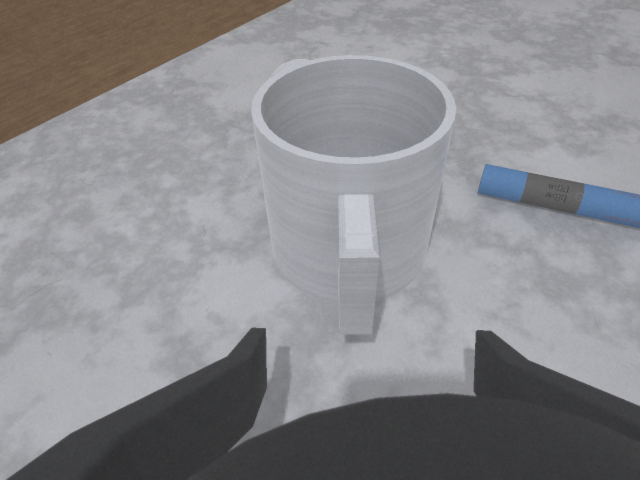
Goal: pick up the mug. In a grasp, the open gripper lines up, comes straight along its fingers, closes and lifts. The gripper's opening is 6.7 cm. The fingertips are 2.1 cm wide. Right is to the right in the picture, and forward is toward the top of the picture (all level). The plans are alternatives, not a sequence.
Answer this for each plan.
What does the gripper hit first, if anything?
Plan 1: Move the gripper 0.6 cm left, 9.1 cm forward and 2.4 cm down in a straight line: The mug
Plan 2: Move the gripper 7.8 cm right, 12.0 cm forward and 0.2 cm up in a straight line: The mug
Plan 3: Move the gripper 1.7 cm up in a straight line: Nothing
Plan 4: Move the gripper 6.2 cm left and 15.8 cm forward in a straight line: The mug
